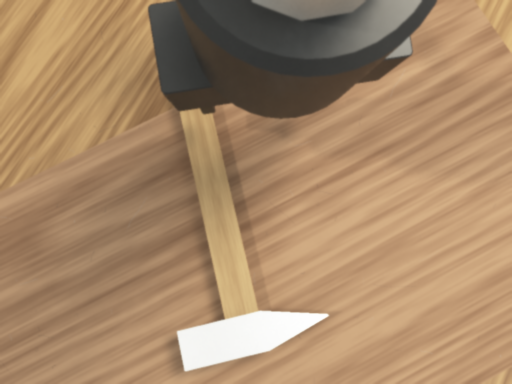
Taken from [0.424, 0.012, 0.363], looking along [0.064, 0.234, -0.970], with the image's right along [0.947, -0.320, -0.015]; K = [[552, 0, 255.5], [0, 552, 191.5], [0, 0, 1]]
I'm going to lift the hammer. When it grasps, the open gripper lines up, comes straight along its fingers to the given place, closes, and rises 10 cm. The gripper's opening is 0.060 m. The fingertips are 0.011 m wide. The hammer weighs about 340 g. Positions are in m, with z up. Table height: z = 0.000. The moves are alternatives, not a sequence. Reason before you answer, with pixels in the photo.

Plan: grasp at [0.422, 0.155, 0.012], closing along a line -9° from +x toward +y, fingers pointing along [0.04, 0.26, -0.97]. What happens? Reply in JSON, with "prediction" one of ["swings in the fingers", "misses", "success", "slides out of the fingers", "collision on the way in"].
Open fingertips: [149, 130] and [237, 117]
Their height above the table: 0.012 m
Way in: clear.
The fingers overlap it by 0.008 m from their tips.
Width at the pads: 0.021 m
Once gripped, the pads press on it about 5° from head-on.
Weight: about 340 g
Center of mass: [237, 313]
That's more twist than the pads can resist.
Answer: {"prediction": "swings in the fingers"}

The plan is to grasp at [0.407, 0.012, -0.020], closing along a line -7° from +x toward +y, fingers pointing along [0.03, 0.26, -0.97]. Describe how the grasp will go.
Open fingertips: [196, 346] and [284, 328]
Their height above the table: -0.020 m
Way in: a finger hits the hammer at [184, 371].
Answer: A finger hits the hammer on the way in.

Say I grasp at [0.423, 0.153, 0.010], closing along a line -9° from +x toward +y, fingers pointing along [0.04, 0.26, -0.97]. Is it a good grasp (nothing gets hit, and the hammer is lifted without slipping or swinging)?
Open fingertips: [151, 134] and [238, 120]
Their height above the table: 0.010 m
Way in: clear.
The fingers overlap it by 0.009 m from their tips.
Width at the pads: 0.021 m
Once gripped, the pads press on it about 5° from head-on.
Weight: about 340 g
Center of mass: [237, 313]
That's more twist than the pads can resist.
Answer: No.
